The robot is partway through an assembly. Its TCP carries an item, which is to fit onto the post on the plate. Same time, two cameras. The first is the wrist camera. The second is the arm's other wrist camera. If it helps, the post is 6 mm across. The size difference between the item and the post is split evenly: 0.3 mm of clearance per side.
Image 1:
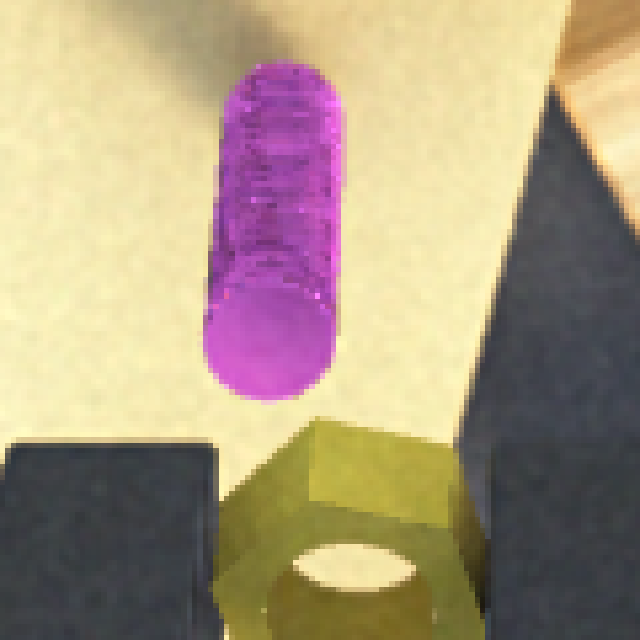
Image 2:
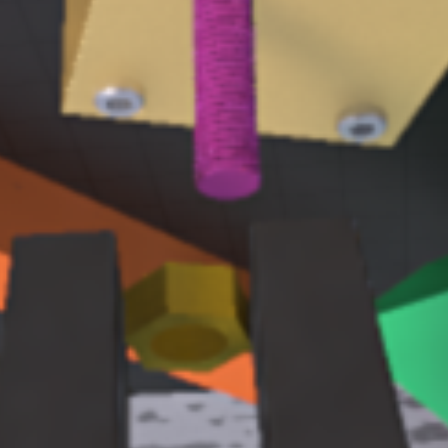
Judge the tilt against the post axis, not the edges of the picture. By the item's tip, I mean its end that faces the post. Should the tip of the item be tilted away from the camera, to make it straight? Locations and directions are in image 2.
No
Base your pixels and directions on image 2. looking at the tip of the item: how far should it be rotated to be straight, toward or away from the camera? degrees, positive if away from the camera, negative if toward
-7°
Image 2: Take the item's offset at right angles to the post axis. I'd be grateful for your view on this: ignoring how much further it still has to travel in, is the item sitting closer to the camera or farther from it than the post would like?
closer
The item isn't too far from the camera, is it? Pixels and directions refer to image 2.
No, it isn't.
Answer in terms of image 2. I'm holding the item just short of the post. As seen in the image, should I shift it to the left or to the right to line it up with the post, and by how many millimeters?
To the right, 3.9 mm
